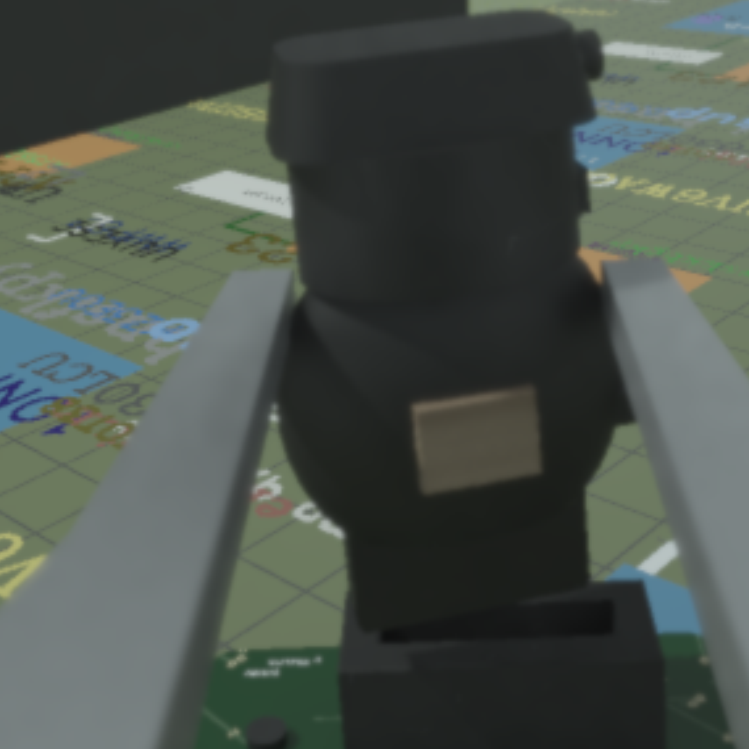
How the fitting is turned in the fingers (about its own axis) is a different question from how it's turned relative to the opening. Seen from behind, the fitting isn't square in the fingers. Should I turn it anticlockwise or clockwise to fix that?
clockwise
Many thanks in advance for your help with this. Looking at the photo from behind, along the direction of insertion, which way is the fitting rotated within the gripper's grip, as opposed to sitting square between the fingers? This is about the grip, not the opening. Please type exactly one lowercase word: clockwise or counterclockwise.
counterclockwise
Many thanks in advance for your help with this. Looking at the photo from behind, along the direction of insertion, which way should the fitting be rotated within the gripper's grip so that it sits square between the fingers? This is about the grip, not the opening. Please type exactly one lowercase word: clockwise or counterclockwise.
clockwise
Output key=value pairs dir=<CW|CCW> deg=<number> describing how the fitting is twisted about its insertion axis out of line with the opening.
dir=CCW deg=13
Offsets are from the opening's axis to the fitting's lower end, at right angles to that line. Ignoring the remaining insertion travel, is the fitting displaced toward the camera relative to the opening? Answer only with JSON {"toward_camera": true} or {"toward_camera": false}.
{"toward_camera": true}
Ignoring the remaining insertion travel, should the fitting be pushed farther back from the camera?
Yes.
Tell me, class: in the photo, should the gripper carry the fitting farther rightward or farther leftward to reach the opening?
It should carry it farther rightward.
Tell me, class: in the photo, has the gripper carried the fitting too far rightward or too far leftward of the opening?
It has carried it too far leftward.
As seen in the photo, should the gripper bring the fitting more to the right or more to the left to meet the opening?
It should bring it more to the right.
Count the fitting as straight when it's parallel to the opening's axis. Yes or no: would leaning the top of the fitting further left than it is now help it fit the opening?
no
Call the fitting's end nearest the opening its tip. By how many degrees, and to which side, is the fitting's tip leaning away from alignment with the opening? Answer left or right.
2 degrees, right
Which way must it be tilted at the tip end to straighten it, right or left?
left
